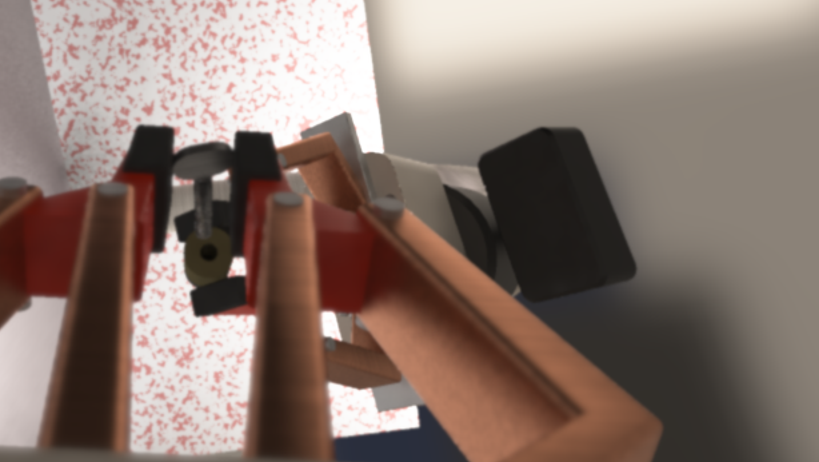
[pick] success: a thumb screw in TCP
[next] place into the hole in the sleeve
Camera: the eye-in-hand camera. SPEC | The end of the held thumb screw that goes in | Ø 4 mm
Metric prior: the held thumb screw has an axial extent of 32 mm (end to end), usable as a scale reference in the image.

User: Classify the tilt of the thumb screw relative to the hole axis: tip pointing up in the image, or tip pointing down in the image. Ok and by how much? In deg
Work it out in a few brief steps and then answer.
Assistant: Tip at (203, 231)
30 mm back along its center line: (202, 153)
If it were straight, that would be at (206, 198)
The difference has a component of 46.5 px up in the image
At about 5.01 px/mm, that's 46.5 / 5.01 = 9.3 mm
Its rear end leans asin(9.3 / 30) = 18° that way, so its tip points down in the image
Answer: down, 18°
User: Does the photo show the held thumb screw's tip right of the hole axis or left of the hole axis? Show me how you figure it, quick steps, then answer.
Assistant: Tip at (203, 231), hole at (208, 252)
Gap along the axis ≈ 24.7 mm
Pushed straight in, it lands at (201, 251)
Its miss has a component of 7.0 px left
Scale that way ≈ 3.82 px/mm
Offset = 7.0 / 3.82 = 1.8 mm
Answer: left
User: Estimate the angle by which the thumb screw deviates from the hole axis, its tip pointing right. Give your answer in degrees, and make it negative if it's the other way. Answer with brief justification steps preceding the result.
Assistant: Tip at (203, 231)
30 mm back along its center line: (202, 153)
If it were straight, that would be at (206, 198)
The difference has a component of 3.8 px left
At about 5.22 px/mm, that's 3.8 / 5.22 = 0.7 mm
Its rear end leans asin(0.7 / 30) = 1° that way, so its tip points right
Answer: 1
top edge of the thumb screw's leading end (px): (203, 224)
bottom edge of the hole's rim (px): (208, 260)
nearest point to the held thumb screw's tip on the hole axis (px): (211, 232)
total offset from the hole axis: 1.8 mm
